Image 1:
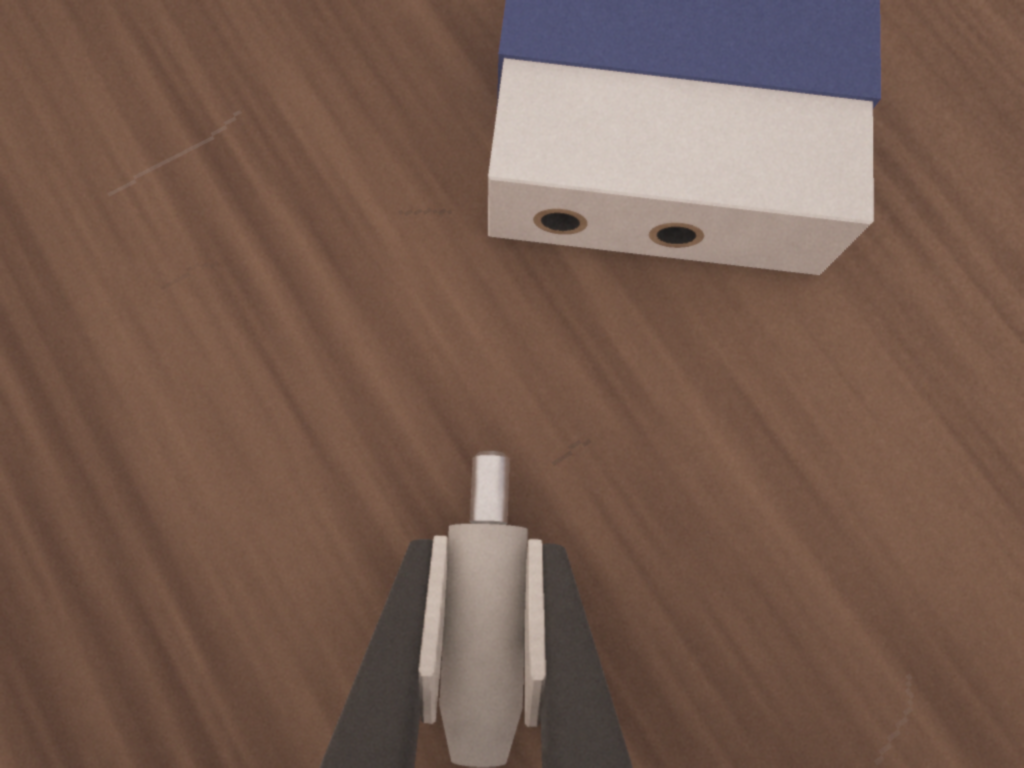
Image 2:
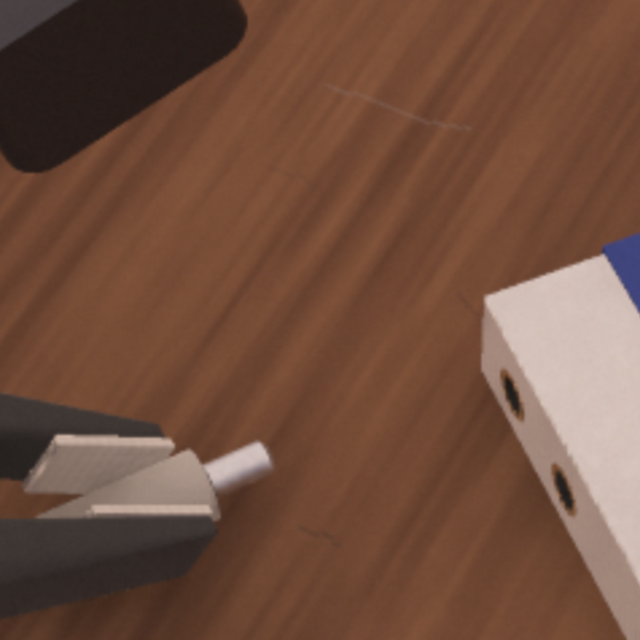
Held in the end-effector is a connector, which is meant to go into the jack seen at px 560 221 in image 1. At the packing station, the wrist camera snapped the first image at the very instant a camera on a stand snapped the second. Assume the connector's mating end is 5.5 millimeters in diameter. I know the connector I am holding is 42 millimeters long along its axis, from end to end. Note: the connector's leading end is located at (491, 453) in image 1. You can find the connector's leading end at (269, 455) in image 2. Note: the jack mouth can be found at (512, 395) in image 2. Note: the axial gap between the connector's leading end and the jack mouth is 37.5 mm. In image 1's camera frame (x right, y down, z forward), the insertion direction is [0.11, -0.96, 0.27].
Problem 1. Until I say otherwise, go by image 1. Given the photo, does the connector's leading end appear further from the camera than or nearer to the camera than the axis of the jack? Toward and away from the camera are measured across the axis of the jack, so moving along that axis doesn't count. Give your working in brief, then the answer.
Image 1: tip at (491, 453), jack at (560, 221)
Image 2: tip at (269, 455), jack at (512, 395)
Let g be the gap along the axis, d the offset away from image 1's camera, and s the offset to the right in image 1
s ≈ -6.5 mm
In image 1 it looks 34.5 mm out along the axis: 0.89 g + 0.46 d + 0.01 s = 34.5
In image 2 it looks -4.1 mm across the axis (down is positive): 0.52 d + 0.85 s = -4.1
Solving: g = 37.4 mm, d = 2.7 mm
Answer: further

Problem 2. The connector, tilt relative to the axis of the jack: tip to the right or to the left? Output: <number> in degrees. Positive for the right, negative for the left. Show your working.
Tip at (491, 453)
30 mm back along its center line: (482, 666)
If it were straight, that would be at (465, 665)
The difference has a component of 16.9 px to the right
At about 7.2 px/mm, that's 16.9 / 7.2 = 2.3 mm
Its tail end leans asin(2.3 / 30) = 4° that way, so its tip points to the left
Answer: -4

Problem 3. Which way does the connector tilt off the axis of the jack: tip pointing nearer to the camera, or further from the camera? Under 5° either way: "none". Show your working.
If it were straight, the connector would be seen about 79° from end-on
It's seen about 79° from end-on
Its tail end leans 79 - 79 = 0°
Answer: none

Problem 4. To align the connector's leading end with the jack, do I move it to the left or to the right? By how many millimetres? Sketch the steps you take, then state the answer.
Tip at (491, 453), jack at (560, 221)
Gap along the axis ≈ 37.5 mm
Pushed straight in, it lands at (519, 225)
Its miss has a component of 40.7 px to the left
Scale that way ≈ 6.28 px/mm
Offset = 40.7 / 6.28 = 6.5 mm
Answer: right, 6.5 mm
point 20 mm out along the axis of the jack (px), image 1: (547, 341)
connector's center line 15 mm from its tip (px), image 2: (179, 495)
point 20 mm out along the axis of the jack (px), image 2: (392, 439)
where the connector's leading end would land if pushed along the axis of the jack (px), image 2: (494, 373)

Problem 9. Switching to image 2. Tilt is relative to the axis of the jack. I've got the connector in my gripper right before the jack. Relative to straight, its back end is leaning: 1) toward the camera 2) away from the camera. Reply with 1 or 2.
1

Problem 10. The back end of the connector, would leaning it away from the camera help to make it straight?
Yes
